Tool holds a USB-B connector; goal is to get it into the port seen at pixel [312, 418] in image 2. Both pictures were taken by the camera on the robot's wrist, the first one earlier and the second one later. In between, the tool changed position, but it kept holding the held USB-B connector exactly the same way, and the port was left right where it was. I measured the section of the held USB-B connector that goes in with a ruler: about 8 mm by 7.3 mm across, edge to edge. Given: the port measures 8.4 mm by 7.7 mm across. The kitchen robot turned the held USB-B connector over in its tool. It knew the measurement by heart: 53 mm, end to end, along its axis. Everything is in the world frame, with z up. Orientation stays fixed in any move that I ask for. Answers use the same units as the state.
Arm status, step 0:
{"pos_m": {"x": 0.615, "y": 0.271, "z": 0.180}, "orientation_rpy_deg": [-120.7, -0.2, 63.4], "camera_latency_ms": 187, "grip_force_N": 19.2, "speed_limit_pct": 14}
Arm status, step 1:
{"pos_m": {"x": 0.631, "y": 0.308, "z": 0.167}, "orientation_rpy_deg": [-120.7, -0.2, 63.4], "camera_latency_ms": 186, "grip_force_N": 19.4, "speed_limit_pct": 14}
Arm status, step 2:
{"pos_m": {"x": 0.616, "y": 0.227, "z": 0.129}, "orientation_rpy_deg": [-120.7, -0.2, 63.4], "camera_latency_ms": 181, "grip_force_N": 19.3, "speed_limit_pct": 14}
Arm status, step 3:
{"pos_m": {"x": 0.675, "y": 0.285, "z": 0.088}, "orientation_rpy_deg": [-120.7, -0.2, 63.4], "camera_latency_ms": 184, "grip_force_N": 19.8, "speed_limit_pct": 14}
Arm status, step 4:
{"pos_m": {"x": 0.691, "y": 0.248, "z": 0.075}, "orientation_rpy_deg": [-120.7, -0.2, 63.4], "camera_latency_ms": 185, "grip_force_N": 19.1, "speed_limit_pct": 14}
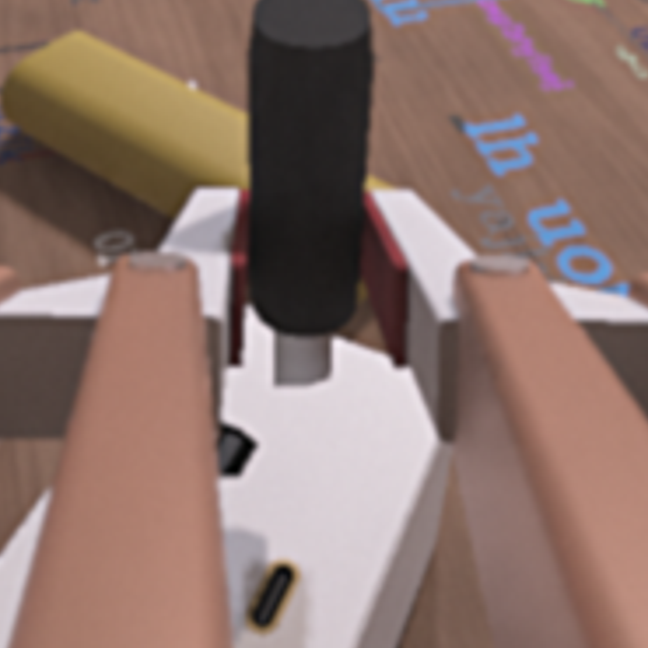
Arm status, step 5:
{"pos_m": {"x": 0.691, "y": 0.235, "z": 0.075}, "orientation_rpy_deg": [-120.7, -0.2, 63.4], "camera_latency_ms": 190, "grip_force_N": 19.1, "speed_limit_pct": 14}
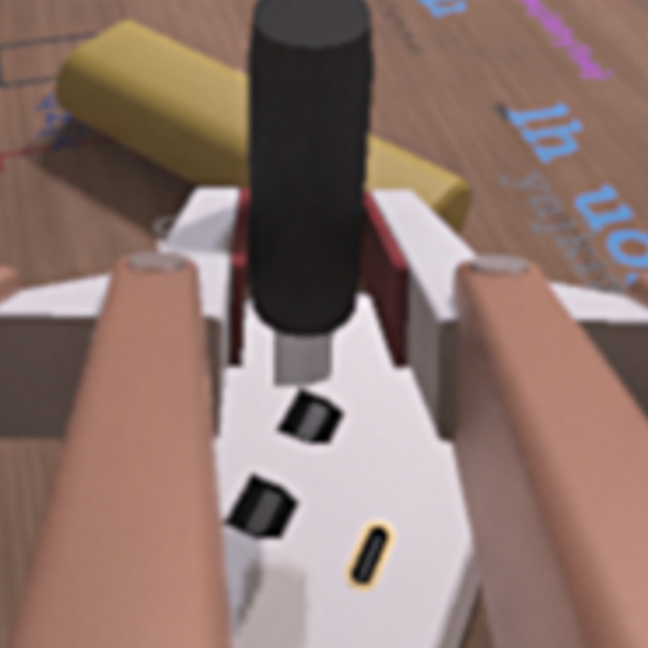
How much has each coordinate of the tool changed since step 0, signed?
{"x": 0.076, "y": -0.036, "z": -0.105}

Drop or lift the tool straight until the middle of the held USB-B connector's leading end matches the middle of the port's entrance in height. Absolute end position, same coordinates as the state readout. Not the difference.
{"x": 0.691, "y": 0.235, "z": 0.059}

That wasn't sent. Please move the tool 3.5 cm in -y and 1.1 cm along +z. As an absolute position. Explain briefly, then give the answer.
Now at {"x": 0.691, "y": 0.235, "z": 0.075}
Move by {"x": 0.000, "y": -0.035, "z": 0.011}
x: 0.691 + 0.000 = 0.691
y: 0.235 - 0.035 = 0.200
z: 0.075 + 0.011 = 0.086
Answer: {"x": 0.691, "y": 0.200, "z": 0.086}
